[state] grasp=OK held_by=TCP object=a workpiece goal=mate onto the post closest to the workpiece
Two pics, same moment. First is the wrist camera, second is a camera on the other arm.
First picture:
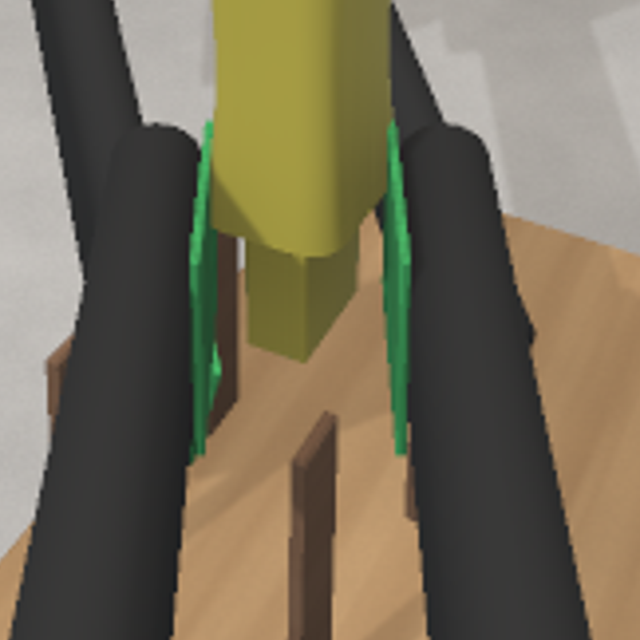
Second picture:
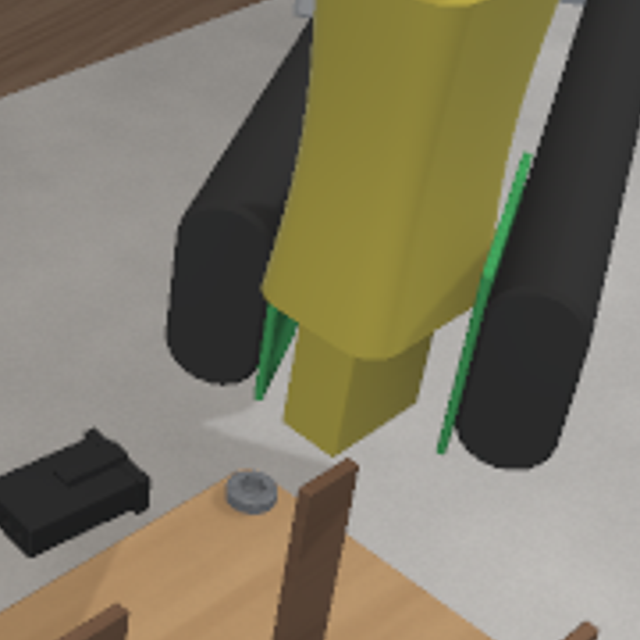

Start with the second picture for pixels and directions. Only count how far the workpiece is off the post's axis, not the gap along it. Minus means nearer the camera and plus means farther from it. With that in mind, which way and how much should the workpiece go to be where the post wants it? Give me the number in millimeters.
+4 mm

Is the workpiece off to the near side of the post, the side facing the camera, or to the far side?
near

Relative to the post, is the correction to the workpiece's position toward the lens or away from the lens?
Away from the lens

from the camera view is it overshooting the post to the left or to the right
to the right

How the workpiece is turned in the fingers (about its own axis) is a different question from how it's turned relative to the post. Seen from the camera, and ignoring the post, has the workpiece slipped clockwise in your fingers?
Yes

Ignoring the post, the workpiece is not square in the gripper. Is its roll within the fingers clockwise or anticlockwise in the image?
Clockwise

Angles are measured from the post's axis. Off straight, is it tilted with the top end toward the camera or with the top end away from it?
Top toward

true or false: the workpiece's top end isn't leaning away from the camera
true
